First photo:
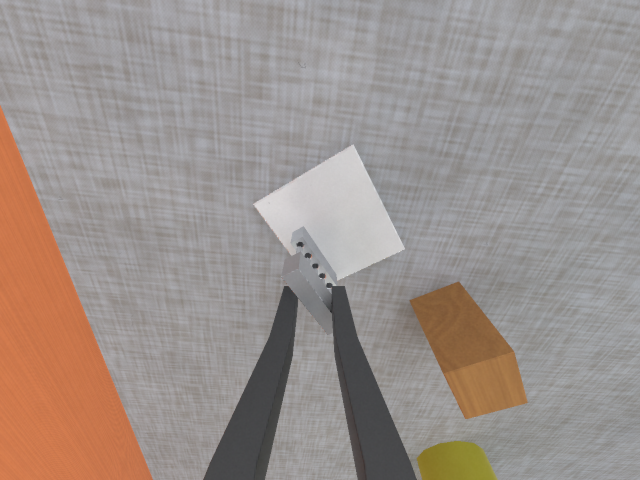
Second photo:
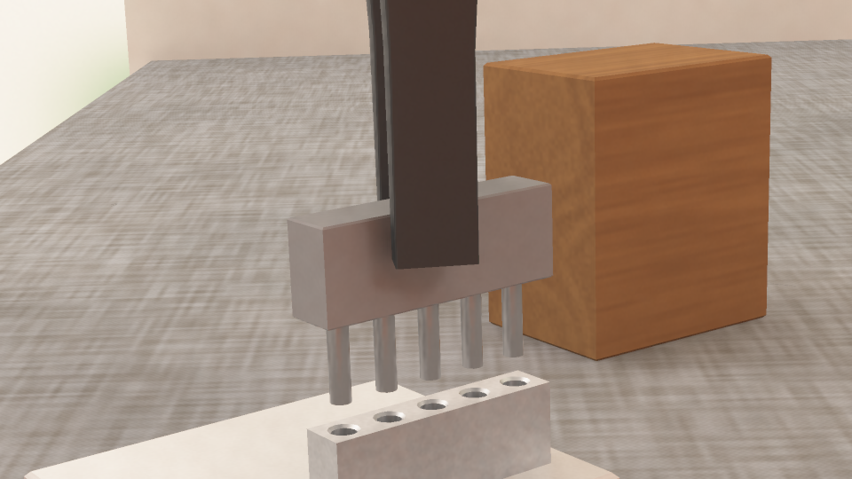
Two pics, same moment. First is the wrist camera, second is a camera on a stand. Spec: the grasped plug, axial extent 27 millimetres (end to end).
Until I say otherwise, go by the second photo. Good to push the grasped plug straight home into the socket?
Yes. It's lined up and straight, so slide it straight in.
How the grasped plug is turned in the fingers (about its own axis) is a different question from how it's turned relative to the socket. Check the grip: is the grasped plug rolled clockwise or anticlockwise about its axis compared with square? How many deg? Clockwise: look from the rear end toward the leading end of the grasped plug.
anticlockwise, 30°
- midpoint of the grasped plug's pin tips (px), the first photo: (315,270)
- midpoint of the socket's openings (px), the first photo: (315,266)
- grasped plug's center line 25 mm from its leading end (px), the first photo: (314,301)
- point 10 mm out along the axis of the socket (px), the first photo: (315,277)
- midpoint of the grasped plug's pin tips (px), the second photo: (430,377)
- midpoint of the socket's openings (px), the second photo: (432,404)
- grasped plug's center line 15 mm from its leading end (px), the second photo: (427,279)
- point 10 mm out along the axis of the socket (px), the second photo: (430,340)
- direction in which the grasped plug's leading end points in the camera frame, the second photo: [0.03, 0.97, 0.24]
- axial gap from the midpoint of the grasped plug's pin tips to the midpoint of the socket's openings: 4.4 mm
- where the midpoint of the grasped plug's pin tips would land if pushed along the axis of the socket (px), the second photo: (431,404)
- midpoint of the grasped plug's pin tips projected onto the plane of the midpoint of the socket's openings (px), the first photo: (315,266)
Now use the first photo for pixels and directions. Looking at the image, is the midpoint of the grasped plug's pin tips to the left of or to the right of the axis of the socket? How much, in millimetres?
left, 0.1 mm
